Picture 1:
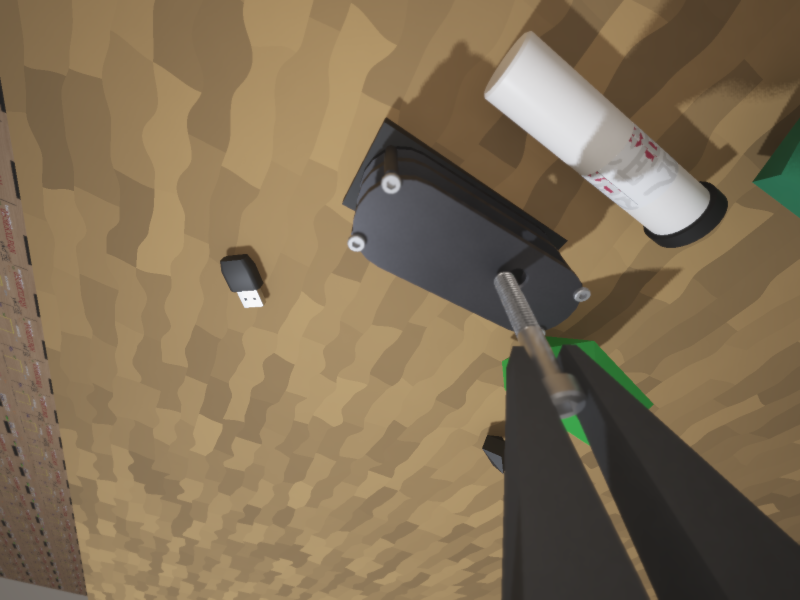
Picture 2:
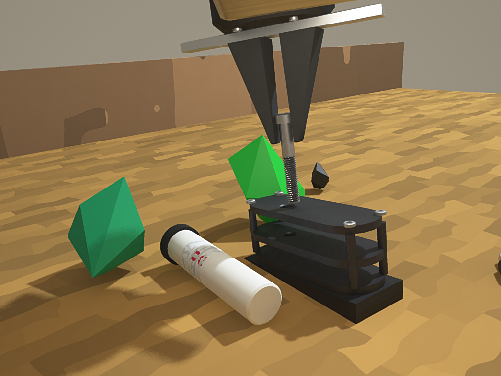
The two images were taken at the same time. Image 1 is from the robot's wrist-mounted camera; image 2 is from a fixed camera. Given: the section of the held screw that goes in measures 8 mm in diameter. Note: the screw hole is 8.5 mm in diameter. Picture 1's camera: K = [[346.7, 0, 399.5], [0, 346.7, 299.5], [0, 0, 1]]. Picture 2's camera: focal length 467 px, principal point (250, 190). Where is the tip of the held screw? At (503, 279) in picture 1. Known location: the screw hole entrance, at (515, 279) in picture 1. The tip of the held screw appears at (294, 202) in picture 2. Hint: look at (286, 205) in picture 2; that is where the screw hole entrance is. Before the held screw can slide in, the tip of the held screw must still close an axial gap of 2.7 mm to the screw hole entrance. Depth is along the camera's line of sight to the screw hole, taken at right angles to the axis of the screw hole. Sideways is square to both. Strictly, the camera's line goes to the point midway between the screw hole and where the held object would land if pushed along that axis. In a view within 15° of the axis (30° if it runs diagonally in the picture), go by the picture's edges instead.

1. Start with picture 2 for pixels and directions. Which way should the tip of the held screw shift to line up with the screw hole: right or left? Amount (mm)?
Left, 4.8 mm

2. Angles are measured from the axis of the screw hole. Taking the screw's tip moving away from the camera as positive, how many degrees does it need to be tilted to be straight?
1.5°

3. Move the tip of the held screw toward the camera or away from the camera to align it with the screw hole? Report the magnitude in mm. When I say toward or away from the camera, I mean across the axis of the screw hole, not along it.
Away, 3.6 mm

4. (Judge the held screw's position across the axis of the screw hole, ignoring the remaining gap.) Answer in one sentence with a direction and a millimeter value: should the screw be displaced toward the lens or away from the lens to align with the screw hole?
It should be displaced 3.6 mm away from the lens.

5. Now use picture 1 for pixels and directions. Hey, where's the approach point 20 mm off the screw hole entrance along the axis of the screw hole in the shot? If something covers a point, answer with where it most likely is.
(532, 312)

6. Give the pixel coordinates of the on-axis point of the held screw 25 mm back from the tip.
(525, 325)

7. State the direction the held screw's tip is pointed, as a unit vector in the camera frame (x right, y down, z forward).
[-0.05, -0.63, 0.77]

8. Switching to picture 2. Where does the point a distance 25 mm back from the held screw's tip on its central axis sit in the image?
(289, 162)

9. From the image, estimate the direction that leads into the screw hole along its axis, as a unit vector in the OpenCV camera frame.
[0.11, 0.97, 0.22]

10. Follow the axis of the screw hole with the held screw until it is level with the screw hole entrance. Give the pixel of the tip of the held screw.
(294, 206)

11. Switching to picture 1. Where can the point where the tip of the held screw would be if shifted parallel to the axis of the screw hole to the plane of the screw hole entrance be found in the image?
(502, 275)

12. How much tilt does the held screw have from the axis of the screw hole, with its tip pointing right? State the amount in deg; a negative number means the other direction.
-0.6
